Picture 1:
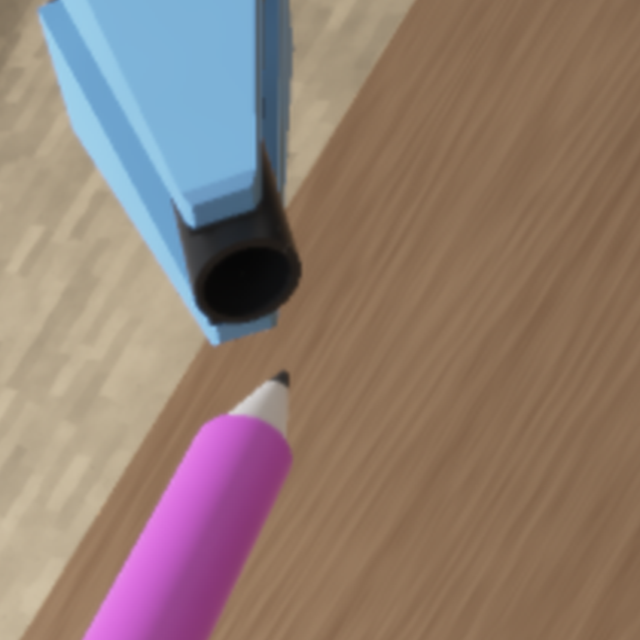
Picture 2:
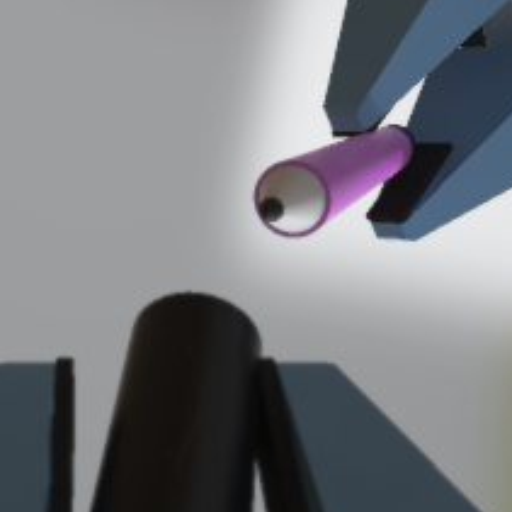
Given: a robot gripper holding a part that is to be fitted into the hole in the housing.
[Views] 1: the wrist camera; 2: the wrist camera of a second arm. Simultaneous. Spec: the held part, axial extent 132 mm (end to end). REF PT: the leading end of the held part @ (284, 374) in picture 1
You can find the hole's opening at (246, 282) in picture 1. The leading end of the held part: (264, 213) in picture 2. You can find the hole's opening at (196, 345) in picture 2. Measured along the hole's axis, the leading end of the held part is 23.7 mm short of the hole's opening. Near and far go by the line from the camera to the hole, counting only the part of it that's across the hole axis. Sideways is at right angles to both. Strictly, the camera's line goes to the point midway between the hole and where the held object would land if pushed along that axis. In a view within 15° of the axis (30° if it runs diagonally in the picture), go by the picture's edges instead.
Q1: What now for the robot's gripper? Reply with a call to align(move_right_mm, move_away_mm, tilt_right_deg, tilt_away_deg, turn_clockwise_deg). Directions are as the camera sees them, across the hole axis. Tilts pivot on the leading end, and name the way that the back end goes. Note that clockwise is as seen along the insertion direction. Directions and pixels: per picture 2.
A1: align(-5.9, 1.2, -14, -25, 0)
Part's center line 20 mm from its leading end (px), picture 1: (229, 479)
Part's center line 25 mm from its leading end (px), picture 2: (305, 191)
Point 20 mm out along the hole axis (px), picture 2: (212, 232)
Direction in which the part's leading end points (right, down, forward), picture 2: [-0.39, 0.00, -0.92]
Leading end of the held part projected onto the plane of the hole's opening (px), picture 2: (255, 344)
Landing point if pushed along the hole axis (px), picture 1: (248, 244)

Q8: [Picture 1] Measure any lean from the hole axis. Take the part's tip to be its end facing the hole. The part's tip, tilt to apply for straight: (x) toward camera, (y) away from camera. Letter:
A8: x

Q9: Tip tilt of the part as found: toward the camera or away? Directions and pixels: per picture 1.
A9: As found, the tip is tilted 16.4° away from the camera.
